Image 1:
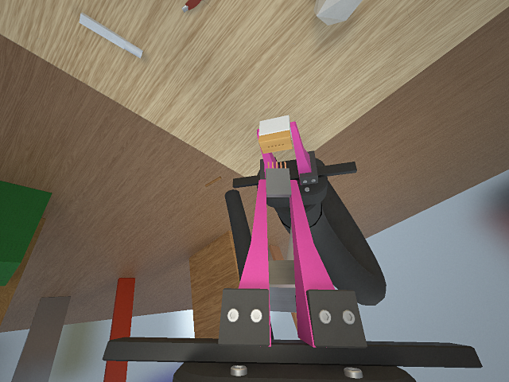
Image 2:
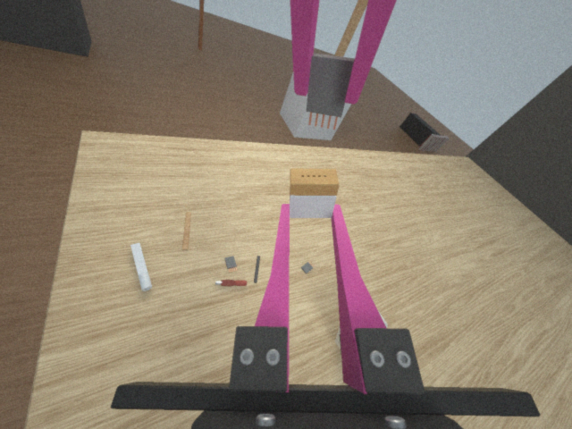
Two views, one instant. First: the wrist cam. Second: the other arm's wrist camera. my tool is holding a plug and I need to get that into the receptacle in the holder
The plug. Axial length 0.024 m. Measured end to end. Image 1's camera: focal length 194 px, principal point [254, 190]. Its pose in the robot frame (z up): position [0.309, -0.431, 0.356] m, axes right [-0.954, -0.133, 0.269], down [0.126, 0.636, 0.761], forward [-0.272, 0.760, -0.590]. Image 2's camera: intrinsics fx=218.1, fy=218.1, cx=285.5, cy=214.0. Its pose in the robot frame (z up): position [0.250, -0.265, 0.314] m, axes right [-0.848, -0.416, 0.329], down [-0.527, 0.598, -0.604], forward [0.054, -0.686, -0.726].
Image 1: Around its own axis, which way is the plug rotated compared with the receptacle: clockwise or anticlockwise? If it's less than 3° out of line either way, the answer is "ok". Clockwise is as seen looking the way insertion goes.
clockwise
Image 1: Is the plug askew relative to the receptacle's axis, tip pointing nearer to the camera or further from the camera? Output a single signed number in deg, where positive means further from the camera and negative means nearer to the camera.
-2
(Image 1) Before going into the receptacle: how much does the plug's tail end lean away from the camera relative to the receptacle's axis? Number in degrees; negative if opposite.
2
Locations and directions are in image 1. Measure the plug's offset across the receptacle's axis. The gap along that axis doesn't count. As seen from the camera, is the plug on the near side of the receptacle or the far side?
near
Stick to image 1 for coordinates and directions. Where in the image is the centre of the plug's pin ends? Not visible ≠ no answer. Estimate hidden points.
[276, 162]
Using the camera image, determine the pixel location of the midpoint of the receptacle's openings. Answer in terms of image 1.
[275, 145]
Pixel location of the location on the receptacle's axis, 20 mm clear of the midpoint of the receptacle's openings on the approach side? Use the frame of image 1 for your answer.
[275, 168]
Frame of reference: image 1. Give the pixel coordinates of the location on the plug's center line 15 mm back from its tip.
[277, 182]
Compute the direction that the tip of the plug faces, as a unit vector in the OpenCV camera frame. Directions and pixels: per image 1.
[0.01, -0.85, 0.52]
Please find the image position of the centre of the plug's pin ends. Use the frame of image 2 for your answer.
[321, 127]
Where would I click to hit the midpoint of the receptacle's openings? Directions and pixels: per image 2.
[313, 176]
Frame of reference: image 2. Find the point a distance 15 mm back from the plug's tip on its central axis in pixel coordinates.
[328, 87]
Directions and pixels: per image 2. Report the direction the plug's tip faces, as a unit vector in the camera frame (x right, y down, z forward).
[-0.03, 0.63, 0.78]
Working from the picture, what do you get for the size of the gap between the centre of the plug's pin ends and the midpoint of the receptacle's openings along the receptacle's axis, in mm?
20.5 mm
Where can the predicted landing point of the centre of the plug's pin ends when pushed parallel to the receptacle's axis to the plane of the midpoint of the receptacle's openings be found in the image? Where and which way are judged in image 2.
[316, 168]
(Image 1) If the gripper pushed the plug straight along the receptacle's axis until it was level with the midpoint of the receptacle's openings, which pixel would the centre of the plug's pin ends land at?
[276, 139]
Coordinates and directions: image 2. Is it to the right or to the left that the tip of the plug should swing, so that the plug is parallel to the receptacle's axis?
right
